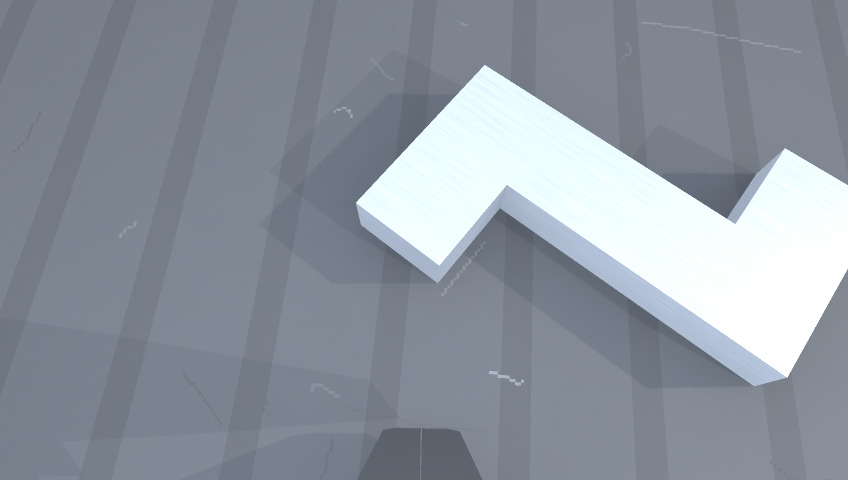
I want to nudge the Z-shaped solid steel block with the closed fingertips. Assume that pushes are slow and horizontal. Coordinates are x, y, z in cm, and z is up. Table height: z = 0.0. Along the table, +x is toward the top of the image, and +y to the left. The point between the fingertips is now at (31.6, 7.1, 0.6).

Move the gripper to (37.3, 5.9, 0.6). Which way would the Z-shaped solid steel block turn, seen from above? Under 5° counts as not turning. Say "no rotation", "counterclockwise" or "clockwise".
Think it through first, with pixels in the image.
The push goes from (421, 435) to (481, 148).
In the image, it goes mostly up.
The center of mass is at (611, 215).
The push's line passes left of the center of mass.
Pushing up, left of the center of mass, turns it clockwise.
Answer: clockwise
